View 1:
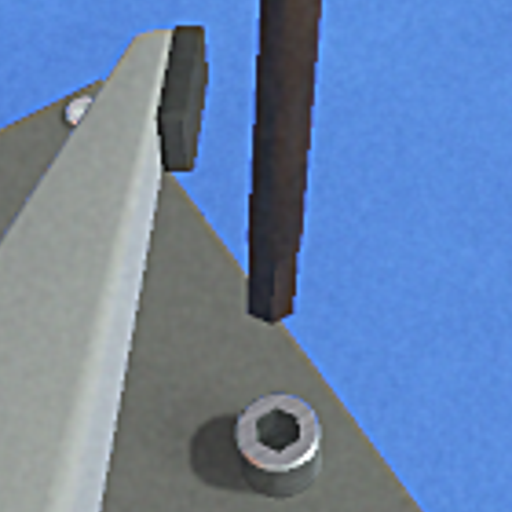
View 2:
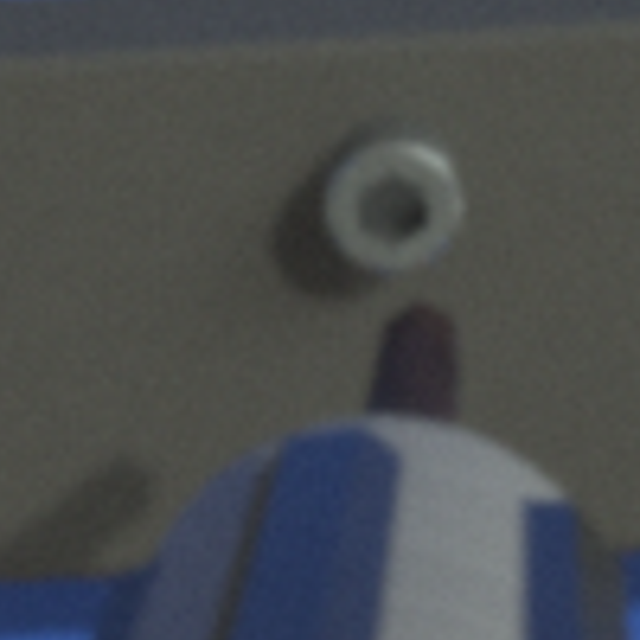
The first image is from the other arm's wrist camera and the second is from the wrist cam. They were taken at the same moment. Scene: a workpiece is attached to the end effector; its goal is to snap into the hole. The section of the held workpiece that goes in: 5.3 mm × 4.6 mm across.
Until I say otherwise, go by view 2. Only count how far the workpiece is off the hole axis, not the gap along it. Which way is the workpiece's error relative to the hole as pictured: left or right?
Right
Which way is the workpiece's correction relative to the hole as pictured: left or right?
Left
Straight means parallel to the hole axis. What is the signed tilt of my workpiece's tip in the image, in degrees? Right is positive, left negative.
2.8°
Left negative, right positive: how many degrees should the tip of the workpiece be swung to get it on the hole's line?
-2.8°
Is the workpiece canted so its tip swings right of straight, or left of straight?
Right
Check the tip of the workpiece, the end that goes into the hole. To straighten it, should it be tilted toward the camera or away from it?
Toward the camera
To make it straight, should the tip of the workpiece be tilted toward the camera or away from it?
The tip should be tilted 8.3° toward the camera.
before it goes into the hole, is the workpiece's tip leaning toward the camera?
no
